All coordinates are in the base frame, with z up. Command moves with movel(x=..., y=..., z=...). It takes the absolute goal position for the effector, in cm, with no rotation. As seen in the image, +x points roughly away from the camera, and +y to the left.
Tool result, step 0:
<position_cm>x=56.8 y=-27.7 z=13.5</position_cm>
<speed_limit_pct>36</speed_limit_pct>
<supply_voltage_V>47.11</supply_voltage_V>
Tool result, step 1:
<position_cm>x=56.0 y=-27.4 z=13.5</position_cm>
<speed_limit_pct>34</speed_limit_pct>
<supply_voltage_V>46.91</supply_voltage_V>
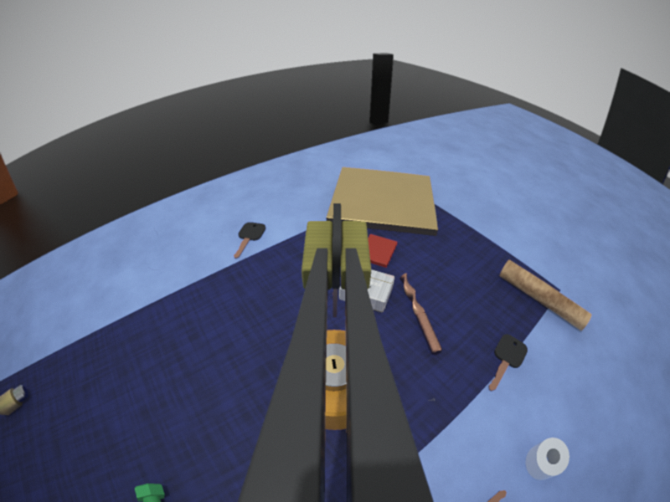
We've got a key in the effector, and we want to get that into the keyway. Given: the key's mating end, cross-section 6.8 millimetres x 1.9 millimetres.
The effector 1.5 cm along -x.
movel(x=54.5, y=-27.4, z=13.5)
